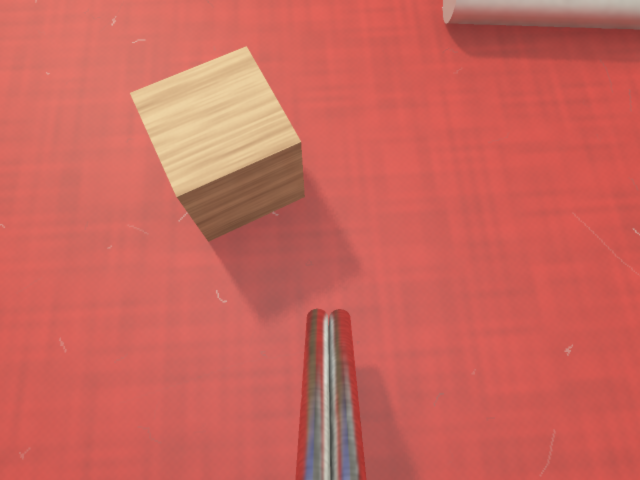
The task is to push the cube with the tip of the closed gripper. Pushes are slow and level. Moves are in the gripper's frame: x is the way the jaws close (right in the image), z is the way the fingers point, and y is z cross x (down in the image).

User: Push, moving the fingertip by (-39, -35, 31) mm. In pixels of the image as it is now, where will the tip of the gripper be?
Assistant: (210, 194)

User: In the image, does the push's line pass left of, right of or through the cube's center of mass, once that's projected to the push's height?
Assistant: Left of it

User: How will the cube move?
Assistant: It slides, and turns clockwise by about 30° (seen from above).

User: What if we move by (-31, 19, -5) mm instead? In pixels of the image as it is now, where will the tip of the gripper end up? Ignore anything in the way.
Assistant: (224, 403)
